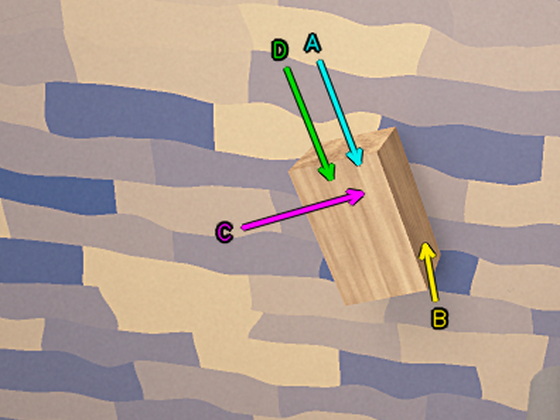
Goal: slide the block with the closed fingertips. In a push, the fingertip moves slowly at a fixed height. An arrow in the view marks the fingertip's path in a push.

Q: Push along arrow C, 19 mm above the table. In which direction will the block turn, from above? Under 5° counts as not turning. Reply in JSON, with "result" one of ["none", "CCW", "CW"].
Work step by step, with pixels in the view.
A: The push goes from (243, 227) to (361, 194).
In the view, it goes mostly right.
The center of mass is at (370, 216). Projected to the push's height, it's at (366, 221).
The push's line passes above the center of mass.
Pushing right, above the center of mass, turns it clockwise.
Answer: {"result": "CW"}
